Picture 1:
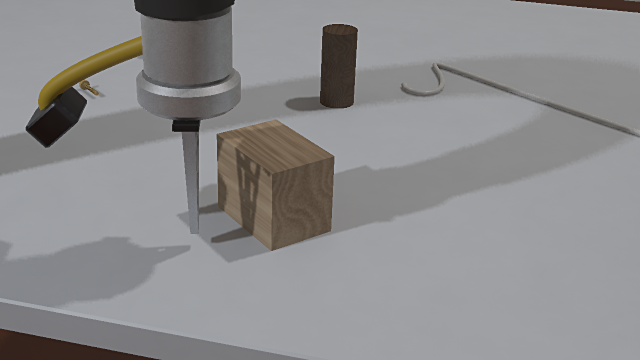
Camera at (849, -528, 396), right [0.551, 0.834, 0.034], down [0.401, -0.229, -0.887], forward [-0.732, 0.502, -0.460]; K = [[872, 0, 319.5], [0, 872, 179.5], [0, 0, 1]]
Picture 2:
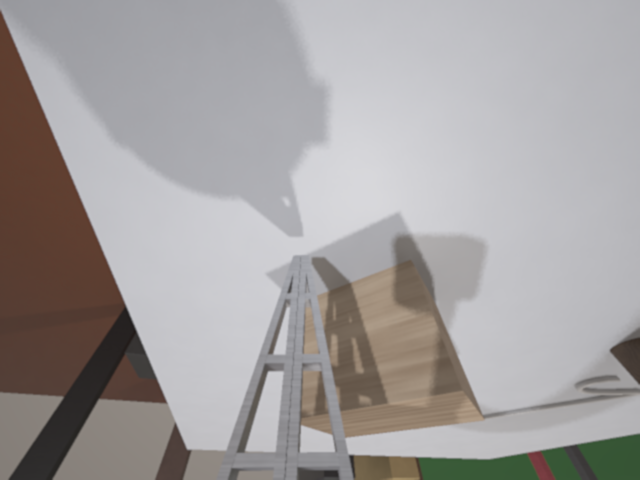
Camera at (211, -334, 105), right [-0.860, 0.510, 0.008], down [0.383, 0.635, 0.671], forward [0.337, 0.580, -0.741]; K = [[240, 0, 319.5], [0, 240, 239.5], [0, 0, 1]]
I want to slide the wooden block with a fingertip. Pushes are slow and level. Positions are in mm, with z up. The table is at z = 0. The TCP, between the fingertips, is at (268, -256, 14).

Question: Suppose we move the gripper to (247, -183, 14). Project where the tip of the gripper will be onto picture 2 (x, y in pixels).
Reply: (385, 310)

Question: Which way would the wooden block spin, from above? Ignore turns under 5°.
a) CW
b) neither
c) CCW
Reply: a

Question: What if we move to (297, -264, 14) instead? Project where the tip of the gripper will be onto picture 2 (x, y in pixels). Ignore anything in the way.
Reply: (251, 269)

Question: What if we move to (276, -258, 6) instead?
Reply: (288, 251)

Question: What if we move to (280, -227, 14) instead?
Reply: (311, 292)

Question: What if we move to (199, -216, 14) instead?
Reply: (446, 256)

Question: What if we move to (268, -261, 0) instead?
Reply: (298, 237)
